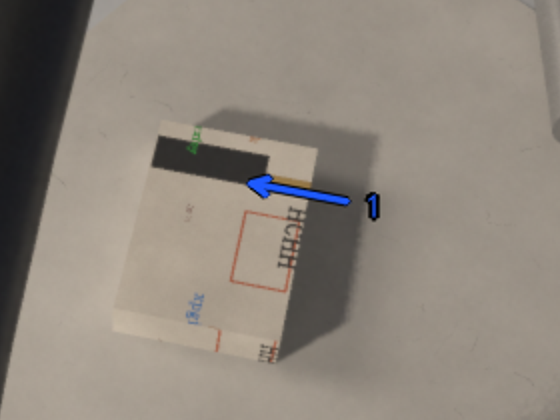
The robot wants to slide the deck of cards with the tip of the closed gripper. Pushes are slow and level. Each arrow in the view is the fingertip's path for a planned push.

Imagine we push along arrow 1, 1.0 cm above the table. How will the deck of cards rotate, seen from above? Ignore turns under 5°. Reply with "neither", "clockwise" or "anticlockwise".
anticlockwise
